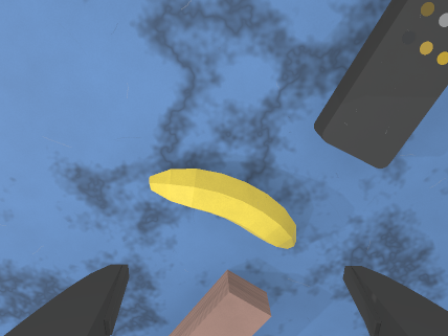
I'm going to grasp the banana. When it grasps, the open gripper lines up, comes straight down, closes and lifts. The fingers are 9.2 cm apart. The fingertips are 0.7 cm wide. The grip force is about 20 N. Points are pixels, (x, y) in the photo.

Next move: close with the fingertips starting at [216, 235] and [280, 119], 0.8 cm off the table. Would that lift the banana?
Yes
